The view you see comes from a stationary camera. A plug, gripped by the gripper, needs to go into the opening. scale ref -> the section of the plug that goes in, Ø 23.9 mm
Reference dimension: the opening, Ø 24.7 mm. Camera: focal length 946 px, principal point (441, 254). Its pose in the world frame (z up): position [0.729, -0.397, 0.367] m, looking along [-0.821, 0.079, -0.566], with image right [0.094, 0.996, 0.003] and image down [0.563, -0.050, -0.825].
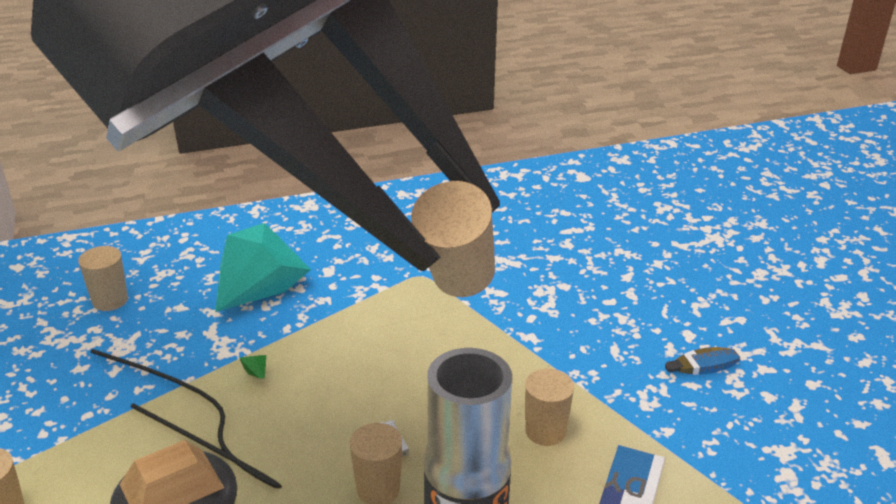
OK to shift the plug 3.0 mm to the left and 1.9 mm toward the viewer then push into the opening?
No. That move goes the wrong way. Tilt the plug's top 7 deg to the right and 23 deg away from the viewer, pivoting on its lower end. Move the plug 3.0 mm to the right and 1.9 mm toward the viewer. Then slide it straight in.
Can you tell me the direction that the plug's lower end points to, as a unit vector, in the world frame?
[-0.37, 0.17, -0.91]
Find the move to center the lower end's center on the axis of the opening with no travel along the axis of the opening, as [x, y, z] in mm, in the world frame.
[2.3, 2.8, 0.0]
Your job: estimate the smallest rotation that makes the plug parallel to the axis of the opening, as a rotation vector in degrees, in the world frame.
[-10, -22, 0]
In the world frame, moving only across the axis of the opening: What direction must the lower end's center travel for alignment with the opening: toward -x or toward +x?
+x
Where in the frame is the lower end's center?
(463, 269)
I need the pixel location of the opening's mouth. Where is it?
(469, 375)
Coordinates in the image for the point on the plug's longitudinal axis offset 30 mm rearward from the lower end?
(452, 219)
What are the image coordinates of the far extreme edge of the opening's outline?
(470, 353)
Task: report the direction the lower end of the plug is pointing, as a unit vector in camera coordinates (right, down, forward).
[0.14, 0.54, 0.83]
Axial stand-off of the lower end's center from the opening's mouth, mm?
46.0 mm
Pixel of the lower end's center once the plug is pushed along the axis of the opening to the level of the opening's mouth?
(461, 371)
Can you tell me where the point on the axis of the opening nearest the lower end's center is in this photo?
(472, 273)
